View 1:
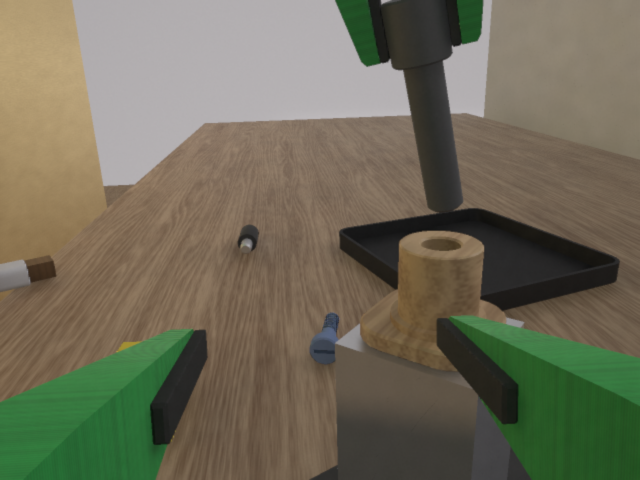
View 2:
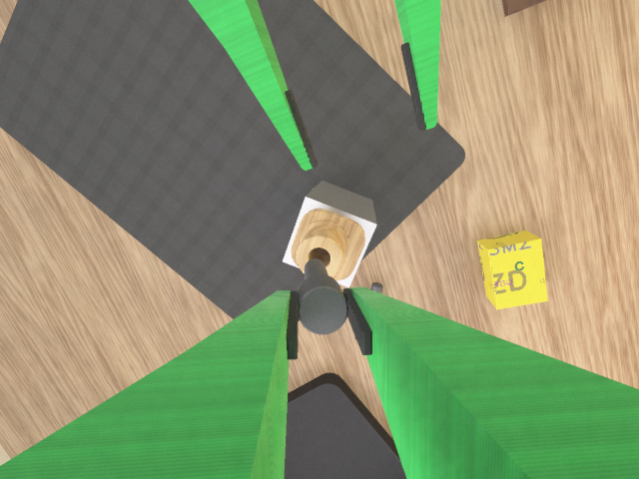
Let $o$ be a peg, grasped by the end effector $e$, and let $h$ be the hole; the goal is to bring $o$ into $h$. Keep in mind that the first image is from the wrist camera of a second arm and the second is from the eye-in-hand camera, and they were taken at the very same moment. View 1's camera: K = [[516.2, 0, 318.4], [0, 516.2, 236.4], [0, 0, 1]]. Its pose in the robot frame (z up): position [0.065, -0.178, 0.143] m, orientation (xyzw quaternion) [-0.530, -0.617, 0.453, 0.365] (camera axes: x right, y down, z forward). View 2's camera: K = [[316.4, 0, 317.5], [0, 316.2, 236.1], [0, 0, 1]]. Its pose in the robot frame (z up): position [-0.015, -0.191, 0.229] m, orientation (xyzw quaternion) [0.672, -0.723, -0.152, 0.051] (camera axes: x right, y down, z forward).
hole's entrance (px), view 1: (440,243)
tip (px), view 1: (445,205)
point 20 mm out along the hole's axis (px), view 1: (444,166)
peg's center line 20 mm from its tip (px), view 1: (433,129)
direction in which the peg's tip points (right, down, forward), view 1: [0.25, 0.87, 0.42]
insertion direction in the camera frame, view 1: [0.03, 0.95, 0.32]
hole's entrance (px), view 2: (319,258)
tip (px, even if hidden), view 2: (314,268)
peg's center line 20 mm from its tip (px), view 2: (317,281)
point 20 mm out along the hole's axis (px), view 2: (312,276)
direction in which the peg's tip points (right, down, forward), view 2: [-0.06, -0.13, 0.99]
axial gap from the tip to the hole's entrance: 10 mm
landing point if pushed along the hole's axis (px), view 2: (317,260)
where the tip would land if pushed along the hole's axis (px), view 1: (443,242)
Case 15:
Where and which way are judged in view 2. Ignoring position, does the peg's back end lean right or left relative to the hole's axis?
right
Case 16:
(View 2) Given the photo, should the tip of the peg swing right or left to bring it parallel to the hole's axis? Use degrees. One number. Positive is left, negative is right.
-7.0
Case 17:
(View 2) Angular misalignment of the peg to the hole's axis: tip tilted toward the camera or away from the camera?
away
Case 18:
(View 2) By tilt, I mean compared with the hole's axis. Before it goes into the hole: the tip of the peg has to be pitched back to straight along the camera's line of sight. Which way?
Toward the lens
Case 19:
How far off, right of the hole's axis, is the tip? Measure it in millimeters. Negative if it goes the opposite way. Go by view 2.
0
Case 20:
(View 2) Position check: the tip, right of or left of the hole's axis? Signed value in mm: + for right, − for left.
0
